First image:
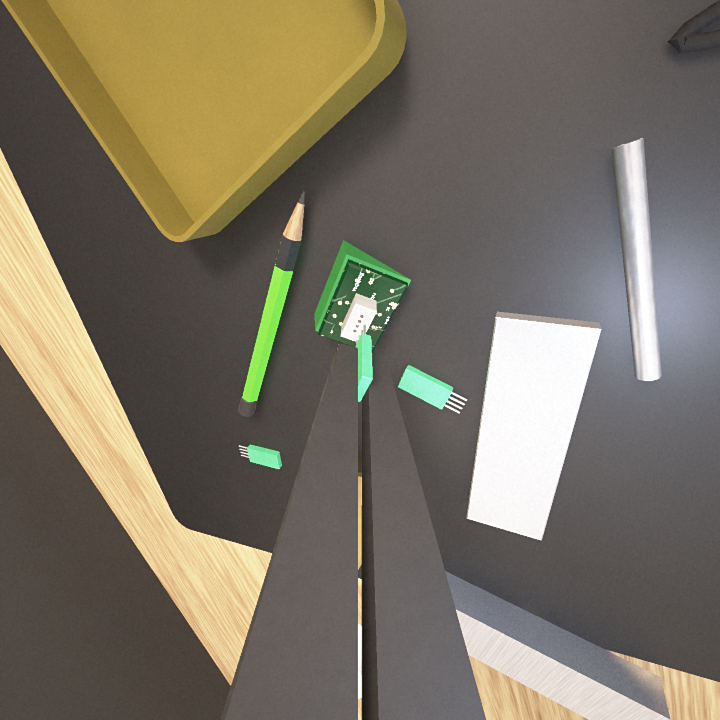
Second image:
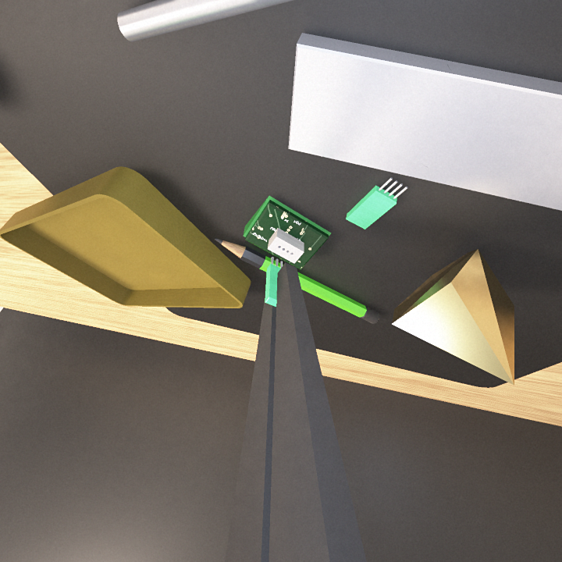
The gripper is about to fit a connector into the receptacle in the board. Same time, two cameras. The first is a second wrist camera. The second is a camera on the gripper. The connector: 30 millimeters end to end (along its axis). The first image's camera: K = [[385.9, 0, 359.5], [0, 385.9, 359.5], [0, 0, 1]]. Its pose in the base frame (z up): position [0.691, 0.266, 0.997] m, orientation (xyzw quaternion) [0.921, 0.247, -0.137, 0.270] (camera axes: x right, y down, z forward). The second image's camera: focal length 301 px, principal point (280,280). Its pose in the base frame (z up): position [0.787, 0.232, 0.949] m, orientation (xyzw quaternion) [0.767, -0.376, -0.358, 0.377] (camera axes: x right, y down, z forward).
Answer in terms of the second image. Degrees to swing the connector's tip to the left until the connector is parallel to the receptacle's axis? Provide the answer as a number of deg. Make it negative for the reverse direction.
-3

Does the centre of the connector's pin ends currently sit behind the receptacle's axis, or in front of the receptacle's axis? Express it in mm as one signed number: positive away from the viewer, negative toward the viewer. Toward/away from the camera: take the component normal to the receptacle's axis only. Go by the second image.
-1.5

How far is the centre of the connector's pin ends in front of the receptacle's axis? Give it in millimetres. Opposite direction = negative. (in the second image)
+1.5

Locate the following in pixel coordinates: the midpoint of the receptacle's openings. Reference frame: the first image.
(358,324)

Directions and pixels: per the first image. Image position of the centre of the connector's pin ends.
(360,333)

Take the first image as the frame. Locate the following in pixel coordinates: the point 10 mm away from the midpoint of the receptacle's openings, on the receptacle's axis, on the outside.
(357,337)

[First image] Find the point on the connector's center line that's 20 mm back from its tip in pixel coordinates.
(360,368)

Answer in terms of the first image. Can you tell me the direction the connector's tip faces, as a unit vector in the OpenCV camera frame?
[0.00, -0.65, 0.76]

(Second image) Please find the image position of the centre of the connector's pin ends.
(279,260)

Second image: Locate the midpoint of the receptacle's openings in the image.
(285,250)

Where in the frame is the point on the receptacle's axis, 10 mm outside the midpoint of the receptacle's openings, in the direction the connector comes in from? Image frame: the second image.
(284,262)

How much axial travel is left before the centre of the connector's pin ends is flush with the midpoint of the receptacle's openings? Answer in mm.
11.1 mm

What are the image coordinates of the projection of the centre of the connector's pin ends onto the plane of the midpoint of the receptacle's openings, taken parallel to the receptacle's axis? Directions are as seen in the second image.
(280,247)

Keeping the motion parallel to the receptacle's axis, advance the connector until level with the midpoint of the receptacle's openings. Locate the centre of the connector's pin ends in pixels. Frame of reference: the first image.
(361,318)

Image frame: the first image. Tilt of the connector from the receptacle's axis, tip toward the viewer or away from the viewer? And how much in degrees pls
toward, 3°

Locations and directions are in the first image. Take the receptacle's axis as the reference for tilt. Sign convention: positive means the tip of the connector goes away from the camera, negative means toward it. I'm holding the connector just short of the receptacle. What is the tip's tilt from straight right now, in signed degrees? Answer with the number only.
-3
